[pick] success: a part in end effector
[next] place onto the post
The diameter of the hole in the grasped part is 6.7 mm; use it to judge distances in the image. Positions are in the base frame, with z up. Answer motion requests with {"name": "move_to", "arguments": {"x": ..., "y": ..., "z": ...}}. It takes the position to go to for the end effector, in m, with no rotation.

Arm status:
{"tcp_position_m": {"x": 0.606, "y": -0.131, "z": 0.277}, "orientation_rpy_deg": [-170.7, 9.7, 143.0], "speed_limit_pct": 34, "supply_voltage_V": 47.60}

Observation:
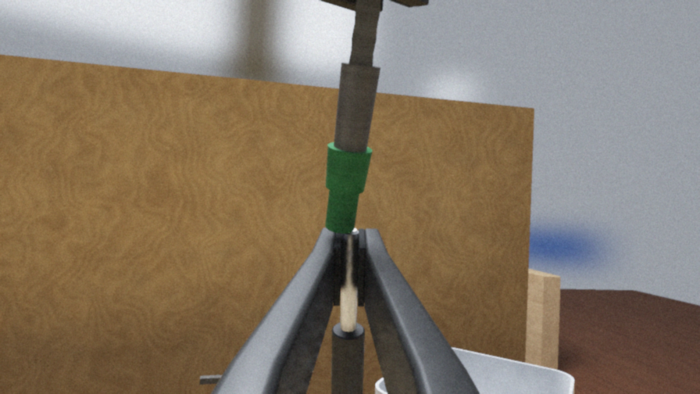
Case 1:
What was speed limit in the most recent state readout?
34%

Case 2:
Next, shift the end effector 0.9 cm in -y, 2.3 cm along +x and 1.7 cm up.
{"name": "move_to", "arguments": {"x": 0.629, "y": -0.140, "z": 0.294}}
